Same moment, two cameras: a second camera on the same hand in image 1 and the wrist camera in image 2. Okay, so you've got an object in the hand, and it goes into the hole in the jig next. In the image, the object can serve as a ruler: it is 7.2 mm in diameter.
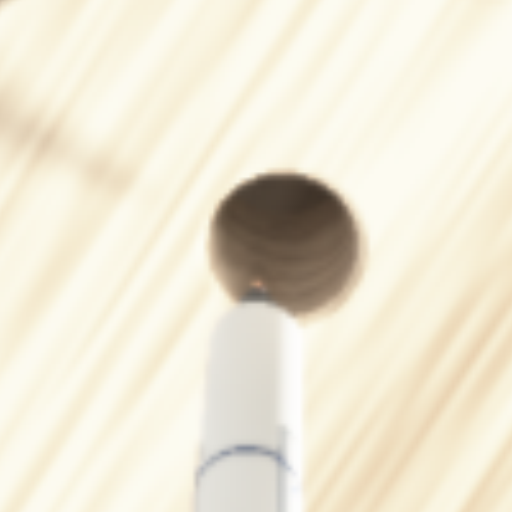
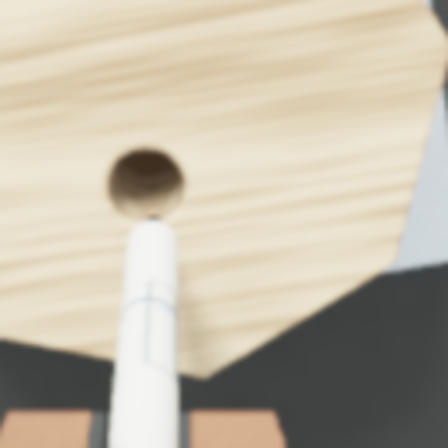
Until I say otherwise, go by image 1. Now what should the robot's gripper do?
It's lined up and straight, so guide it straight in.
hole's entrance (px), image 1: (282, 247)
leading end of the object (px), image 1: (258, 285)
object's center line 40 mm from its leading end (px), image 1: (249, 464)
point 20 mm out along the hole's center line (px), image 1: (279, 323)
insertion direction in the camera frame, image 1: [0.00, -0.23, 0.97]
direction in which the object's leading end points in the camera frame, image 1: [0.00, -0.23, 0.97]
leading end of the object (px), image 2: (154, 212)
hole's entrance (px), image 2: (146, 187)
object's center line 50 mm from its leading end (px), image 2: (148, 334)
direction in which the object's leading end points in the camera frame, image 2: [0.00, -0.23, 0.97]
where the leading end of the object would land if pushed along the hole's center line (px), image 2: (154, 194)
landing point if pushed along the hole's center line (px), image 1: (260, 250)

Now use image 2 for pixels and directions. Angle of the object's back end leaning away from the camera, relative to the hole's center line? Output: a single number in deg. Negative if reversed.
0
